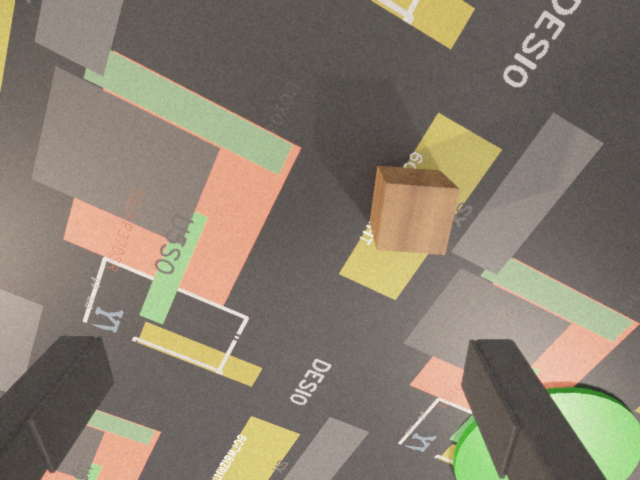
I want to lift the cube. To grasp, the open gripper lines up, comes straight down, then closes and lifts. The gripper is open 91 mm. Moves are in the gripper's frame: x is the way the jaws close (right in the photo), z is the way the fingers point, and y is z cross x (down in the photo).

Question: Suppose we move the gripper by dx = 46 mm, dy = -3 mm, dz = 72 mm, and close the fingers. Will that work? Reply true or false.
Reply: true

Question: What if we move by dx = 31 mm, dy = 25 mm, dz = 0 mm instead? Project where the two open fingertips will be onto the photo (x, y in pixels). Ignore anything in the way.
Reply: [239, 429] and [564, 432]

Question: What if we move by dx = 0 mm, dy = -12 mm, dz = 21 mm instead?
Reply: [135, 280] and [447, 281]

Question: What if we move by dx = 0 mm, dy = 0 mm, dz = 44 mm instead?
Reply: [170, 275] and [424, 277]

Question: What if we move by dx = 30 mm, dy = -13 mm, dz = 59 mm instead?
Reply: [259, 226] and [500, 227]
